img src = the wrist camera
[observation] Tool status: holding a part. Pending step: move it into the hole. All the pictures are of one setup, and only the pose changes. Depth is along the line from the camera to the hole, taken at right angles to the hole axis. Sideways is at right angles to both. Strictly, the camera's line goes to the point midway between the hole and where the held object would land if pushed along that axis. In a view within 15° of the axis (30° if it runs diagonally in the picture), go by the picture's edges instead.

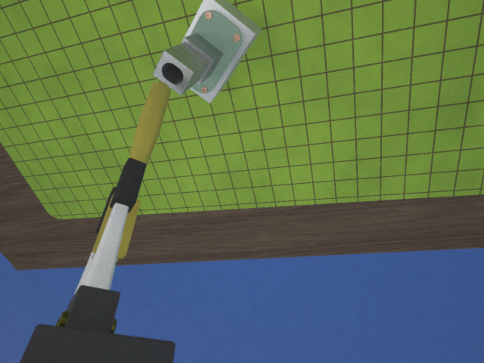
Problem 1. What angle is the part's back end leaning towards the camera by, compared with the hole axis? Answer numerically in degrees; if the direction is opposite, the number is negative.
0
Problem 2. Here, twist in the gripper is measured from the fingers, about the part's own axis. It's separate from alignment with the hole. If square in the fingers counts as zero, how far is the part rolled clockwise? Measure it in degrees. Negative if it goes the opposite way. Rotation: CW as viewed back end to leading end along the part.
0
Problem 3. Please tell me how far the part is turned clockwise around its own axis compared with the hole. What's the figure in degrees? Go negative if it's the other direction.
0
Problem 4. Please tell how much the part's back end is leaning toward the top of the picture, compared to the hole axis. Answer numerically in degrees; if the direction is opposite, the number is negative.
-21
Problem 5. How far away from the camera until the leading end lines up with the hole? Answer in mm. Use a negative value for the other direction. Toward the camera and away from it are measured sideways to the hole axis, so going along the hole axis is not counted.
-4.5
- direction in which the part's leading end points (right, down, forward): [0.00, -0.76, 0.65]
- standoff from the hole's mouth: 10.8 mm

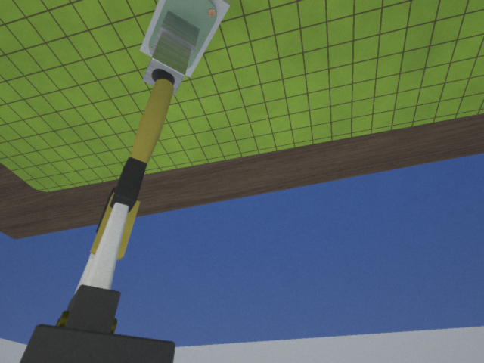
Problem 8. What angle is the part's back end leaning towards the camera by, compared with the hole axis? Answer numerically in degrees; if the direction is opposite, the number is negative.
-2
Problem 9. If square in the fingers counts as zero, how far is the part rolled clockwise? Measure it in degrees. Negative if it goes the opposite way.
0
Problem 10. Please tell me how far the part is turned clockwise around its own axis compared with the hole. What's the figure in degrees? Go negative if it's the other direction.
0
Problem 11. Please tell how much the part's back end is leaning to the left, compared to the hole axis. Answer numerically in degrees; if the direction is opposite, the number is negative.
+1
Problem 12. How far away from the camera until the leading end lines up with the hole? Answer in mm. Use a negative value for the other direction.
+4.5
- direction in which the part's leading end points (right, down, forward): [0.03, -0.77, 0.63]
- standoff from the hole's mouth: 10.2 mm
